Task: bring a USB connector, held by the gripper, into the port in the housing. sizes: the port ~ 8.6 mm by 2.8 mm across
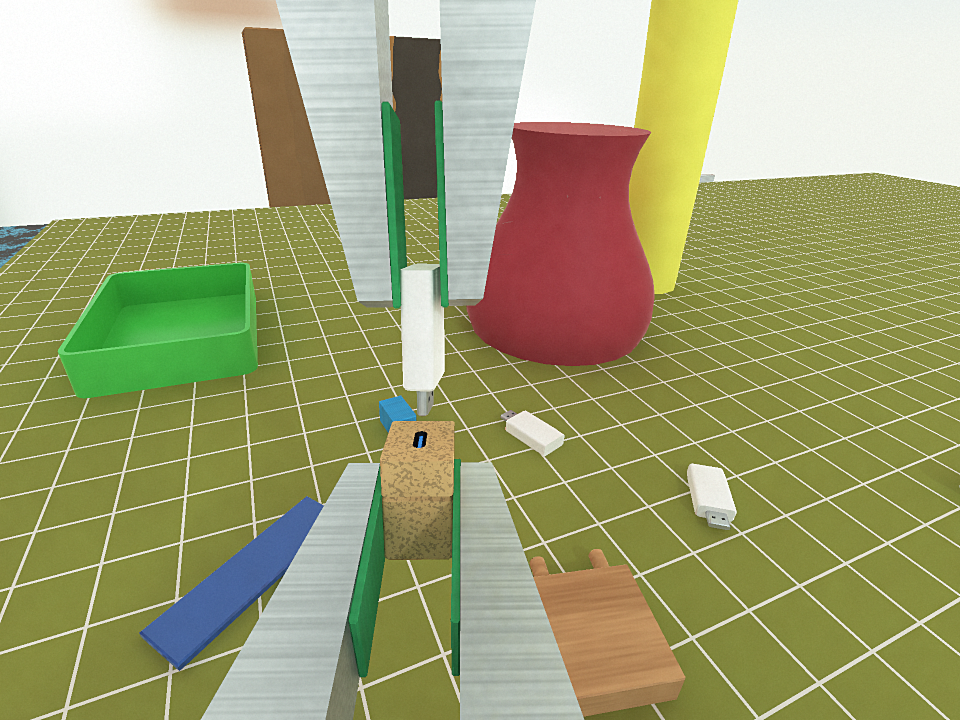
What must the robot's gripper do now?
Twist the USB connector 8.2 degrees counterclockwise, as seen from its tail end. Shift the USB connector 1.4 mm left and 5.8 mm towards the camera. Then push it straight in.

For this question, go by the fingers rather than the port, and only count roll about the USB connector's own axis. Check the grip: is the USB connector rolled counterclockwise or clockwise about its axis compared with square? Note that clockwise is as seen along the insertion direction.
Clockwise

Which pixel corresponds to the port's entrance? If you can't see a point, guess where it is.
[420, 439]

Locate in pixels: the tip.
[425, 409]

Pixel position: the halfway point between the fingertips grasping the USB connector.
[423, 301]

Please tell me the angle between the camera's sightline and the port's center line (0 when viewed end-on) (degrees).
65.0 degrees

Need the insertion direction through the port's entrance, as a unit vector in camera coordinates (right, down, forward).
[-0.01, 0.96, 0.26]

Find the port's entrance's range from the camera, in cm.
11.4 cm

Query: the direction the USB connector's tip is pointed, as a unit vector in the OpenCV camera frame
[-0.01, 0.96, 0.26]

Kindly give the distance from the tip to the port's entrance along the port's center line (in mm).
4.6 mm

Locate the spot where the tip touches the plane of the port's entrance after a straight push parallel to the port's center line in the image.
[426, 428]

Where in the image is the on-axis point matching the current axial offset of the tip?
[419, 419]

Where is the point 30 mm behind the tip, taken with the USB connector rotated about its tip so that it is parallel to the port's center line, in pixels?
[422, 278]
